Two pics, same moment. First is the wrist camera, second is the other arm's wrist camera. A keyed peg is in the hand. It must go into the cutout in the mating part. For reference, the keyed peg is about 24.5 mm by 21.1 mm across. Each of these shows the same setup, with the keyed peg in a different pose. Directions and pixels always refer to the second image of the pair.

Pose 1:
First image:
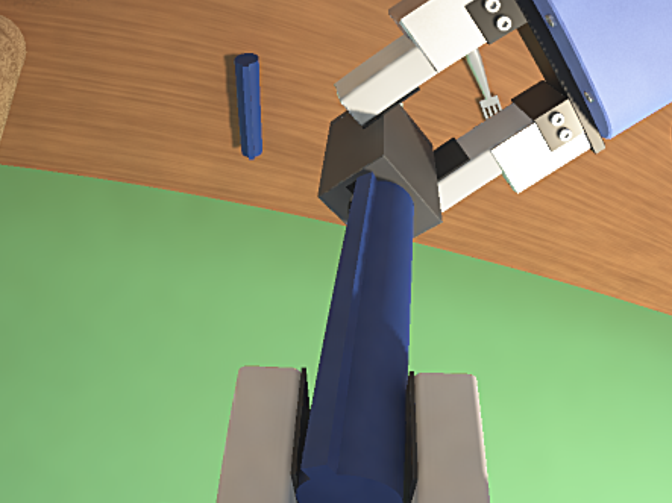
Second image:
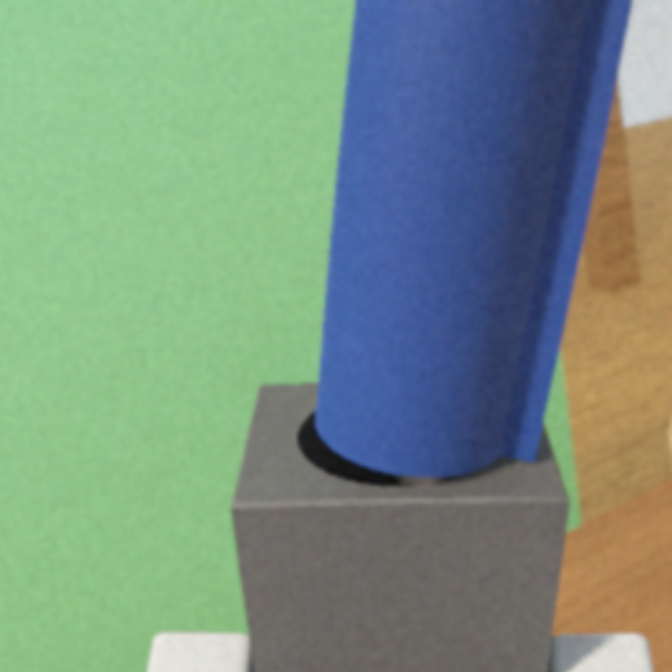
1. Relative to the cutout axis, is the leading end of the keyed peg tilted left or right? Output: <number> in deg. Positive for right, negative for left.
-6
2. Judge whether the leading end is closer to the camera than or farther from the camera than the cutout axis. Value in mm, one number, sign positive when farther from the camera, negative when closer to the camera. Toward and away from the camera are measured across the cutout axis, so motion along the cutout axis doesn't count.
-1.6
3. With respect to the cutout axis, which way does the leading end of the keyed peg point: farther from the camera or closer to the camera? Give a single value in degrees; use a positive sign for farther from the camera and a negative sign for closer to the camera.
0
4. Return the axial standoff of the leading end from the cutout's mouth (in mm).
1.9 mm

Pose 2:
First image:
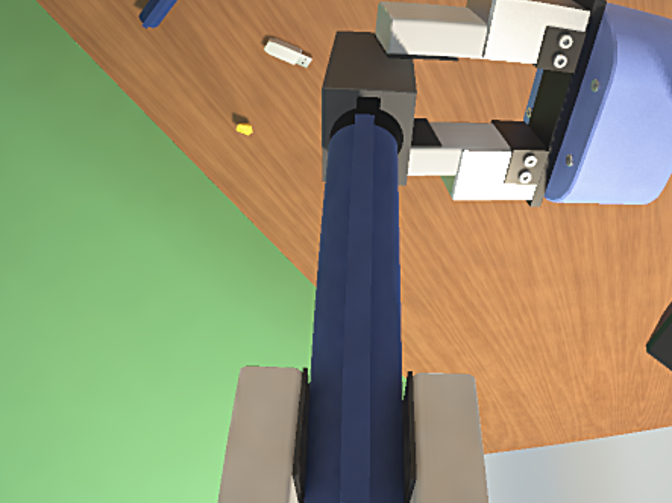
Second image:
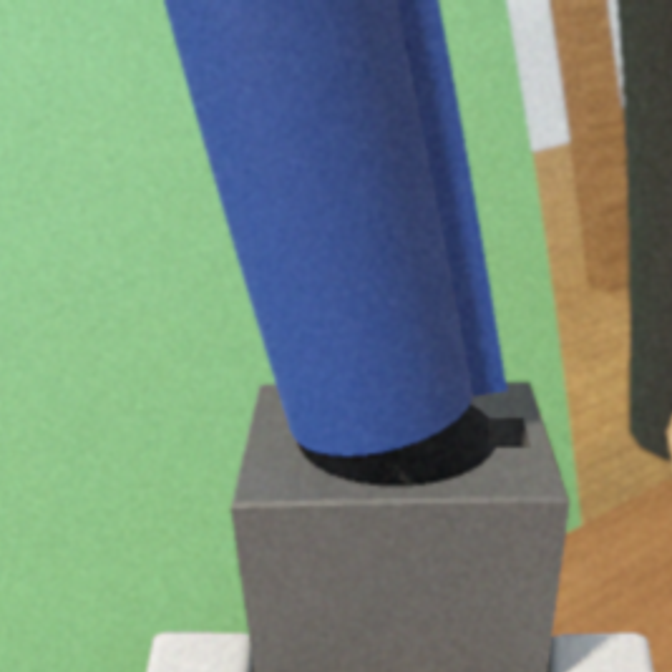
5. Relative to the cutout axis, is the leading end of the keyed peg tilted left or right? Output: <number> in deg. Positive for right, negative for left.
12
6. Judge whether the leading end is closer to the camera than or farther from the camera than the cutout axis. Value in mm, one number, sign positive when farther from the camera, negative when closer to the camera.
0.9
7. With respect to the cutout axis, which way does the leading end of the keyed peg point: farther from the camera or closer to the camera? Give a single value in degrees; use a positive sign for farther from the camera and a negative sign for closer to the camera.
1
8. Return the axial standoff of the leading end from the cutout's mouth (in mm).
3.4 mm

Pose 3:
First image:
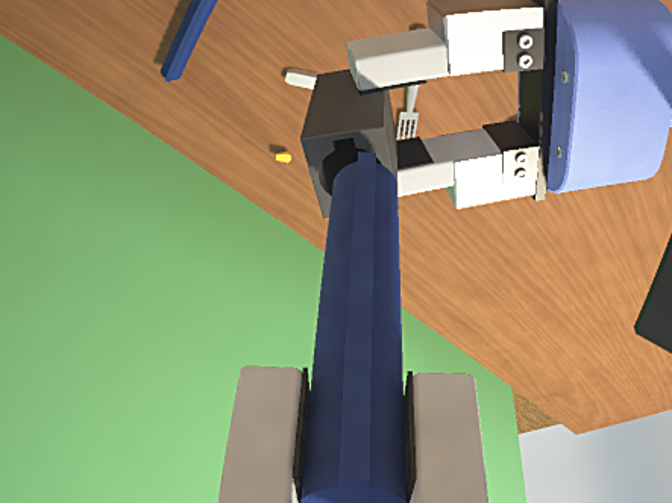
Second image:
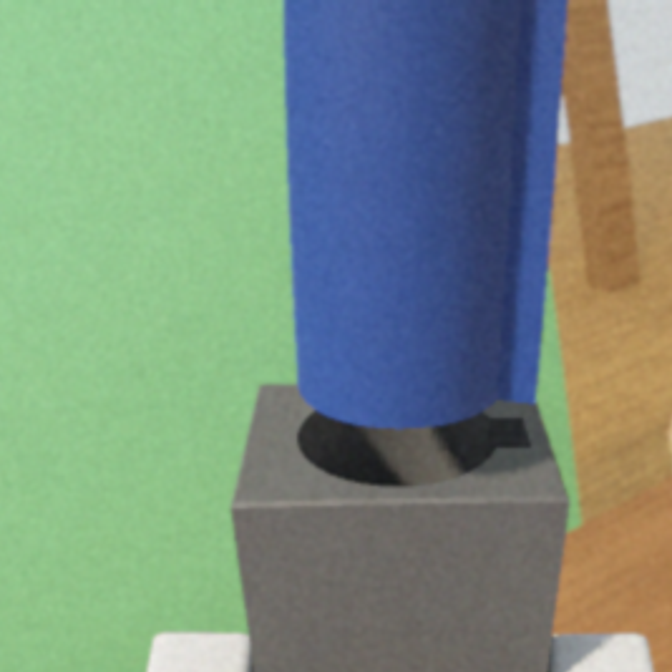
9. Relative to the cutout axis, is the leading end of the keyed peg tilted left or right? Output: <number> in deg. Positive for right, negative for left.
0
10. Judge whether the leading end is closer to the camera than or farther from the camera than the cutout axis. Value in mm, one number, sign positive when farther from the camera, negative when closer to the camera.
-5.1
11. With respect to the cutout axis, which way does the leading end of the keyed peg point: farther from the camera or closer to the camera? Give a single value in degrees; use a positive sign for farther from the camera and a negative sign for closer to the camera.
0
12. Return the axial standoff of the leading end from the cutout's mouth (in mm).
9.2 mm

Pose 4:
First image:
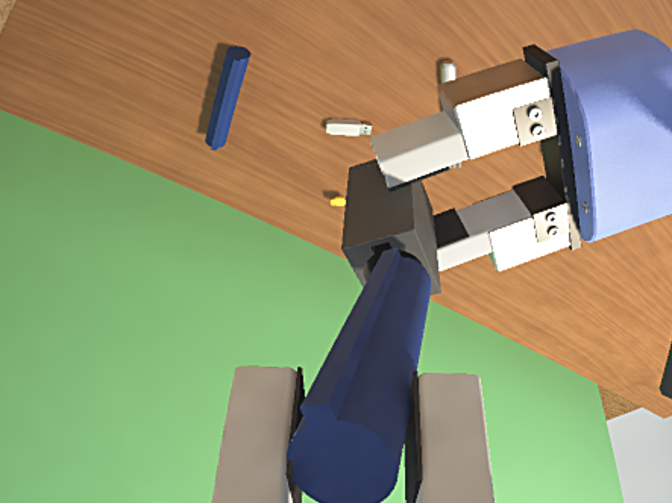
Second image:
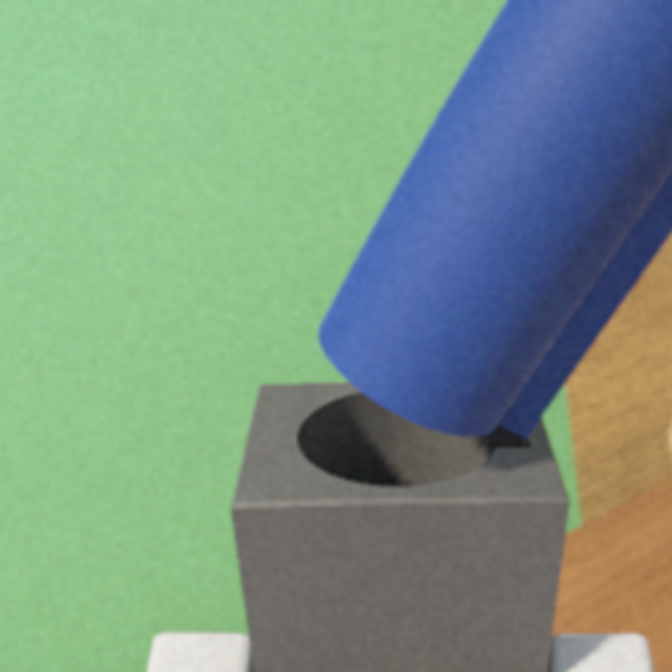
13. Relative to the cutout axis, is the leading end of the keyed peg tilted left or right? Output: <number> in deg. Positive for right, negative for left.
-28
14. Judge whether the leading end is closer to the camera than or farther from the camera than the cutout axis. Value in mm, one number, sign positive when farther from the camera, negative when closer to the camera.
-3.7
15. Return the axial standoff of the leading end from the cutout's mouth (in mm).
9.4 mm

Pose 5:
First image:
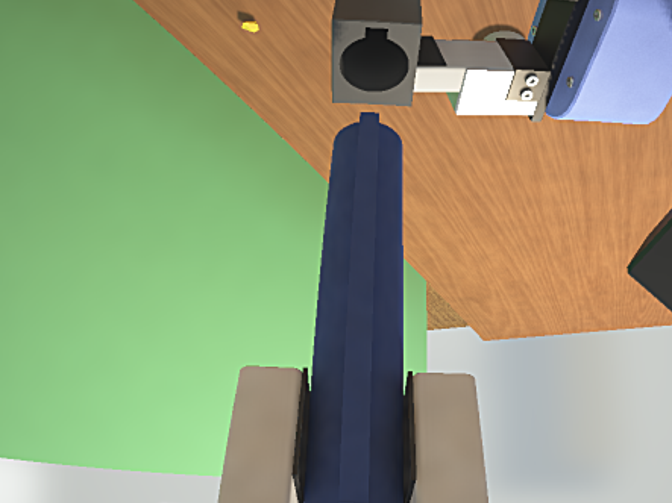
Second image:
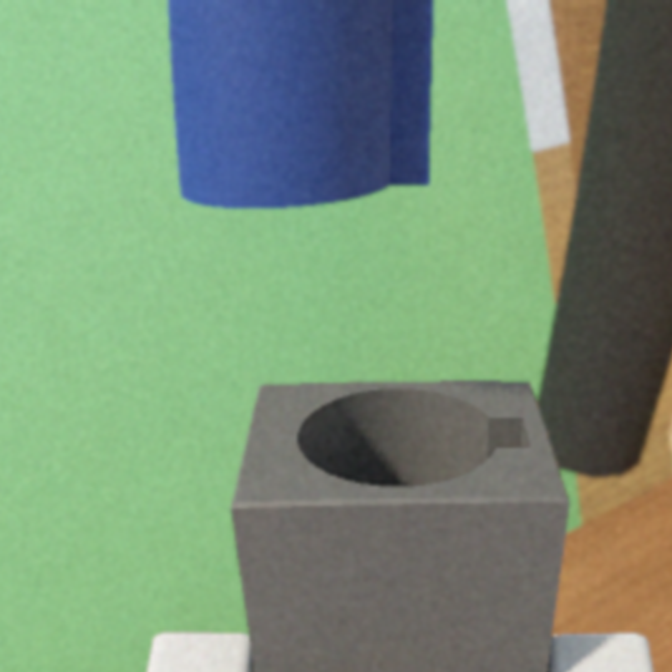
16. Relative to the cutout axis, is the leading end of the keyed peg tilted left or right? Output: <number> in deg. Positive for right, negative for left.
0
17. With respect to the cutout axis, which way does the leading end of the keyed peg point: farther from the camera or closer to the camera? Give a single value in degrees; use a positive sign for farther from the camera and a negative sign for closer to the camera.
0
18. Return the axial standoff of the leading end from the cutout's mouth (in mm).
28.9 mm
